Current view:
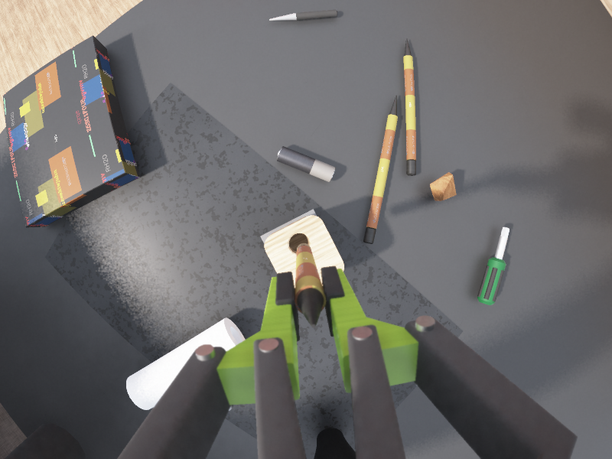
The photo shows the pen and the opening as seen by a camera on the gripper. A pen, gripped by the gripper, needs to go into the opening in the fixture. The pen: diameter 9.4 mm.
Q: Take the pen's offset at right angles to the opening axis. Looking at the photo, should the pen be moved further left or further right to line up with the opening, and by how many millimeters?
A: Further left, 1.4 mm
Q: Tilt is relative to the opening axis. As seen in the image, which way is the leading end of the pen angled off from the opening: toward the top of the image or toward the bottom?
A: top
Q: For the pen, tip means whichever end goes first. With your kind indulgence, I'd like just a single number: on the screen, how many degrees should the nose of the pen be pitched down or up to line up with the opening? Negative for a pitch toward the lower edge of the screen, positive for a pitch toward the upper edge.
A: -2°
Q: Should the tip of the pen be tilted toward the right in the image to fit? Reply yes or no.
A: no
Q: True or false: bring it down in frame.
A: False
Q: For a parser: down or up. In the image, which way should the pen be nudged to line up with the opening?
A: up
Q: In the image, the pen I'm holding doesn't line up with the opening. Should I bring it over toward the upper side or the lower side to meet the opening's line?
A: upper
